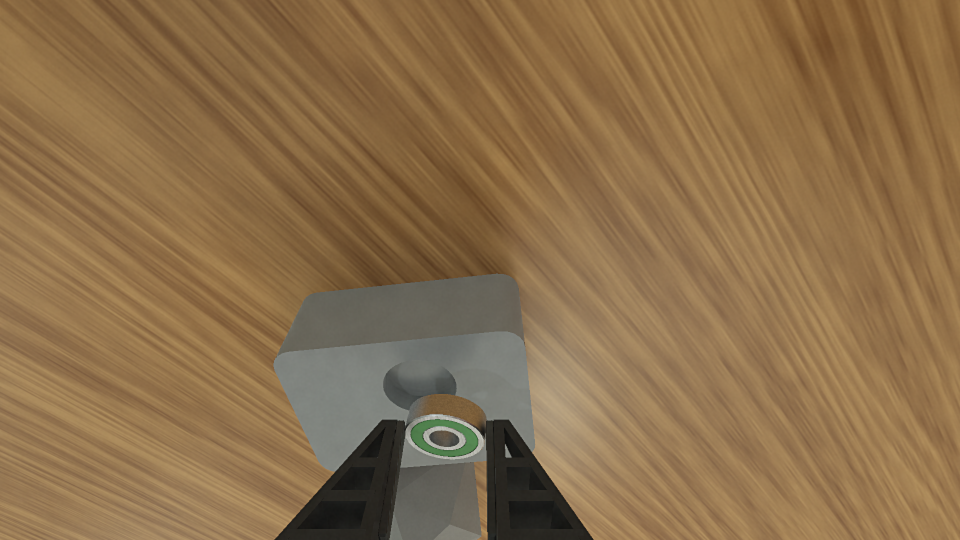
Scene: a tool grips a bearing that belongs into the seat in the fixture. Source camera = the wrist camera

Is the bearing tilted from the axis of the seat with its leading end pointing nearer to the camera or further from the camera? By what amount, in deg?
nearer, 8 deg
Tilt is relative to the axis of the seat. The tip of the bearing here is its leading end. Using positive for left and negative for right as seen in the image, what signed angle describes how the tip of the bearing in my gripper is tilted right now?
-5°
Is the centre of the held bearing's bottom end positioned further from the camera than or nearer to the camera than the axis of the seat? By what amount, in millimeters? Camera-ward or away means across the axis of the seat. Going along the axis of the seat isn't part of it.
nearer, 3 mm
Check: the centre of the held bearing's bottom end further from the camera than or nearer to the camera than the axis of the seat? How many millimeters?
nearer, 3 mm
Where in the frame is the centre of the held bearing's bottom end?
(447, 417)
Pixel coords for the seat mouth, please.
(419, 387)
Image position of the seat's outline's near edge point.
(421, 360)
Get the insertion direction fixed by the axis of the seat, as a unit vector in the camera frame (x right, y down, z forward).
[0.00, -0.55, 0.84]
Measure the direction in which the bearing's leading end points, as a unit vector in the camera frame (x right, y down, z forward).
[0.10, -0.65, 0.75]
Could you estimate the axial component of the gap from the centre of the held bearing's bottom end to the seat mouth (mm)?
13 mm
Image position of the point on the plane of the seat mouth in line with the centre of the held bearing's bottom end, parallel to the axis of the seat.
(450, 383)
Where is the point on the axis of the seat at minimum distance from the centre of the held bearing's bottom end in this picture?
(415, 421)
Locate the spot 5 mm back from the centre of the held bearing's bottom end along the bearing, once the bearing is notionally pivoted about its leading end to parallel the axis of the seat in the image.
(446, 432)
